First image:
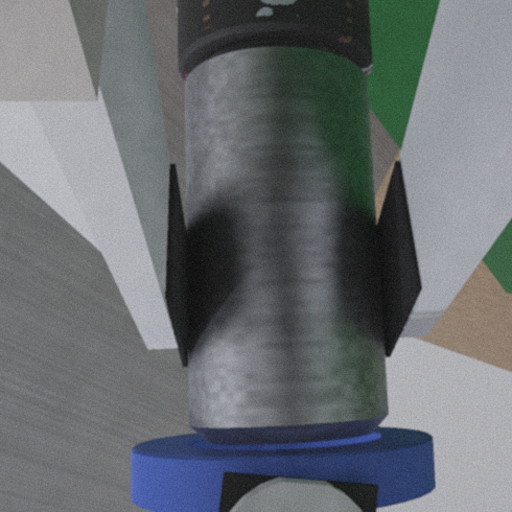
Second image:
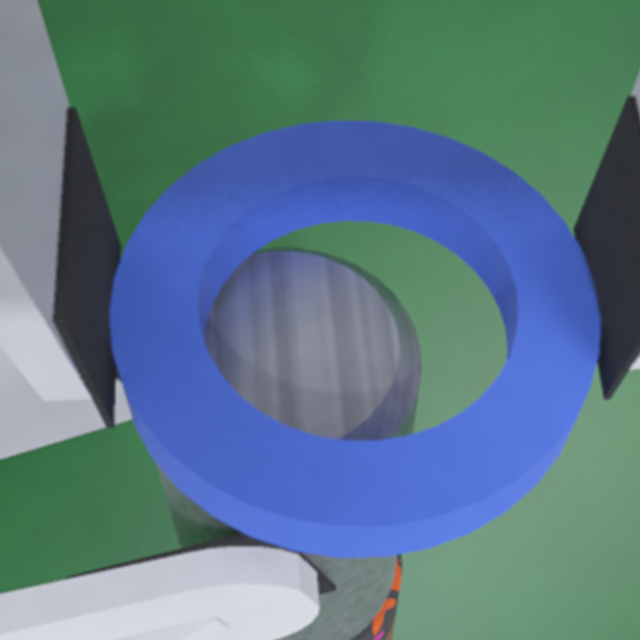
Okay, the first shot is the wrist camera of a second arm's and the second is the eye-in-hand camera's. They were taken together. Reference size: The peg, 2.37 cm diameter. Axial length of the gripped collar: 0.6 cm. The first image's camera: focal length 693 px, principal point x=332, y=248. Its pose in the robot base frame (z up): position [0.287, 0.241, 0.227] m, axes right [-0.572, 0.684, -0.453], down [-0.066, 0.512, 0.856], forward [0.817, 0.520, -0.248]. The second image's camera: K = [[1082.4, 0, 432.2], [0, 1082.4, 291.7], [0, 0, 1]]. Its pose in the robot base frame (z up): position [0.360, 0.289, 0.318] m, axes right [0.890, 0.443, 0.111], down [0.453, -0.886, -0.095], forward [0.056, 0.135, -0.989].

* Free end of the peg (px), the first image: x=290, y=436
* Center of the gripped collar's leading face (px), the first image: x=284, y=438
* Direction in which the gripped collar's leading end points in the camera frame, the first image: [-0.03, -0.98, 0.17]
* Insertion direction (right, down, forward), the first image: [-0.05, -0.98, 0.18]
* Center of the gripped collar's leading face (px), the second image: x=357, y=338
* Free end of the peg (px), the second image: x=279, y=345
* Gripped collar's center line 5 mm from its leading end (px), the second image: x=360, y=304
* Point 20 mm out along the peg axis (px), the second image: x=268, y=183
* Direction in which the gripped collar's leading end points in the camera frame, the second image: [-0.09, 0.57, 0.82]
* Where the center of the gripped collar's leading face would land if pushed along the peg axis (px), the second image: x=357, y=343
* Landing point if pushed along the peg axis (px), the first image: x=284, y=432
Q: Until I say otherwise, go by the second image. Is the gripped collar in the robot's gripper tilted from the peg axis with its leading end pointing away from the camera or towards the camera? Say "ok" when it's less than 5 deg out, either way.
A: ok
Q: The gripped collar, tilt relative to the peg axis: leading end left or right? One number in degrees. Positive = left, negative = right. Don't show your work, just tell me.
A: 1
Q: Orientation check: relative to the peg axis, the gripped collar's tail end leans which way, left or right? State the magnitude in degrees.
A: 1 deg right
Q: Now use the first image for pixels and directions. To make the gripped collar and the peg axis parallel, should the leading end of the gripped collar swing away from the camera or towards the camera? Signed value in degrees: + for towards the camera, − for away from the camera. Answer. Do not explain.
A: -1
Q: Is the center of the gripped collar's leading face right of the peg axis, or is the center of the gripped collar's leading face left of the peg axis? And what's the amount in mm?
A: 0.7 mm left
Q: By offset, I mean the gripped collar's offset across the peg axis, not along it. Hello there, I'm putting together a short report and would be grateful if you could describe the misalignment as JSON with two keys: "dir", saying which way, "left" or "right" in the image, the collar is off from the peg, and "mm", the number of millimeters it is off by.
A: {"dir": "left", "mm": 0.7}
